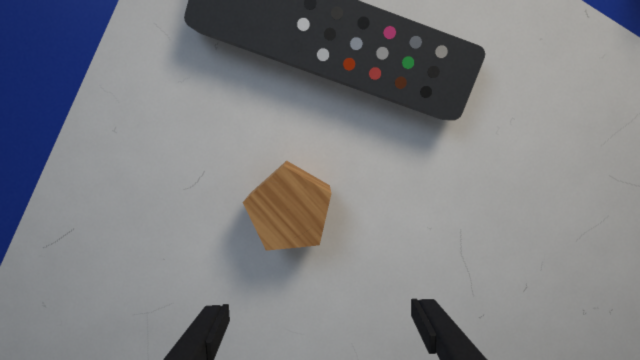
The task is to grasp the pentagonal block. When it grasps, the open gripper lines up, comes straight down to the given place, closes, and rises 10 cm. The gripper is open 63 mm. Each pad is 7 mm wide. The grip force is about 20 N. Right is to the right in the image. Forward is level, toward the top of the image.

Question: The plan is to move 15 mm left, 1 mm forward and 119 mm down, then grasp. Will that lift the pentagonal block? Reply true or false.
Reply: true
